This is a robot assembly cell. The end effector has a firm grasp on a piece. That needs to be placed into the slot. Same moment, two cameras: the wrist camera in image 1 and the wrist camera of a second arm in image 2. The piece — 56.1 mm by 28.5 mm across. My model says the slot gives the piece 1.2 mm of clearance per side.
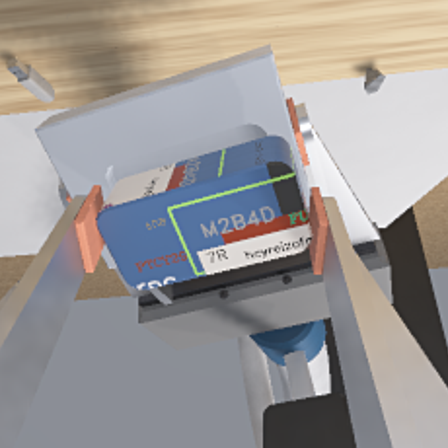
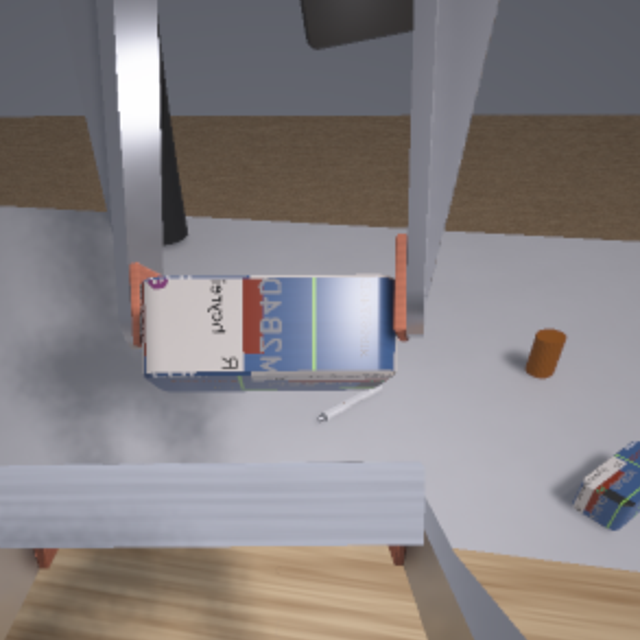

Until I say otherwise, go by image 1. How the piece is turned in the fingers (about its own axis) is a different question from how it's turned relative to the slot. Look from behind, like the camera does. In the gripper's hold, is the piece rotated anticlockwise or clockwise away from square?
It's rotated anticlockwise by 18 degrees.
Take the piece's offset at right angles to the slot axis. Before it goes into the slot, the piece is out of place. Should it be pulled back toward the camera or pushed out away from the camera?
Pushed out
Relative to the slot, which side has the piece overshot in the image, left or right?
Right
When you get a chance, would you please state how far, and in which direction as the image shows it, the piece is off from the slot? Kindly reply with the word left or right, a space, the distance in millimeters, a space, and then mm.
right 6 mm
